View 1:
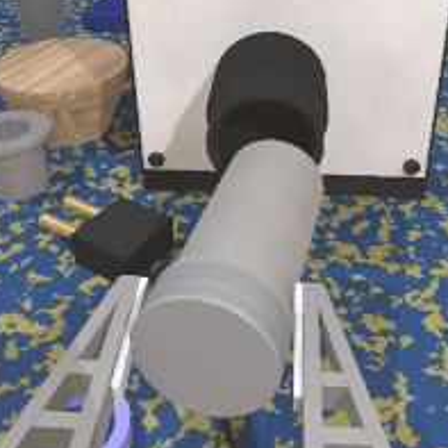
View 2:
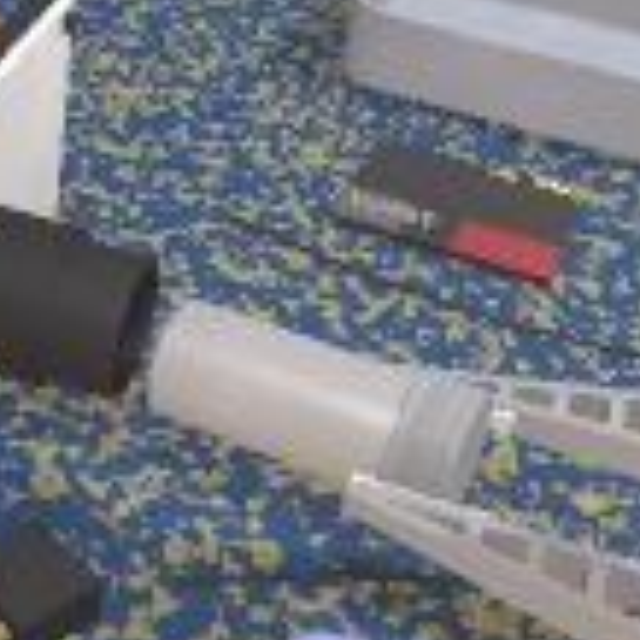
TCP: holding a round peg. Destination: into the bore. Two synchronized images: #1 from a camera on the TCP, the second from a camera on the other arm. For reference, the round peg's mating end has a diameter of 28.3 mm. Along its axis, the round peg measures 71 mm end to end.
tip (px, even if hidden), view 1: (276, 180)
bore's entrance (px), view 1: (264, 145)
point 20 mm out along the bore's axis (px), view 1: (261, 184)
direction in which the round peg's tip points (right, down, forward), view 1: [0.25, -0.43, 0.87]
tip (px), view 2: (169, 352)
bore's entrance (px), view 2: (135, 329)
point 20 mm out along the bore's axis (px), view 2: (218, 353)
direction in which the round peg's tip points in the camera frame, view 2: [-0.84, -0.30, 0.45]
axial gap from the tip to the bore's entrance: 8 mm
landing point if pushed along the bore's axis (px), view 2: (137, 343)
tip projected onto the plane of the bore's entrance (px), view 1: (276, 165)

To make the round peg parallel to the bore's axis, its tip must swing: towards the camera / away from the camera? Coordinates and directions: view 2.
towards

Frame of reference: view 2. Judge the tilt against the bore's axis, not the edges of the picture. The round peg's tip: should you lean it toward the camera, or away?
toward

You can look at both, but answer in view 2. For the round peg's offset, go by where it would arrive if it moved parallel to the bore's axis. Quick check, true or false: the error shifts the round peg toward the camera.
False

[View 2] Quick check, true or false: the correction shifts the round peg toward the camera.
True

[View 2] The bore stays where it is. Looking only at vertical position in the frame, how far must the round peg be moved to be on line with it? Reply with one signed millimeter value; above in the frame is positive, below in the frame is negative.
+3 mm

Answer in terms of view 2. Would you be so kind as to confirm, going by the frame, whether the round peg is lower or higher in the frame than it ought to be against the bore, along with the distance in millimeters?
Lower, 3 mm

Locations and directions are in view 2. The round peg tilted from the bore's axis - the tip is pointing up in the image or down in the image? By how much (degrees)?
up, 4 degrees

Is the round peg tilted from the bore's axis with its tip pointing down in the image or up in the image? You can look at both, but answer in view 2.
up

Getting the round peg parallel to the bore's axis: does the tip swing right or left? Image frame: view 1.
left

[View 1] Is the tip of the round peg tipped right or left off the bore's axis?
right

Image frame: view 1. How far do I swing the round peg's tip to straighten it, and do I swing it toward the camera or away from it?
3°, toward the camera

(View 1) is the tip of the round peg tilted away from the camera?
yes
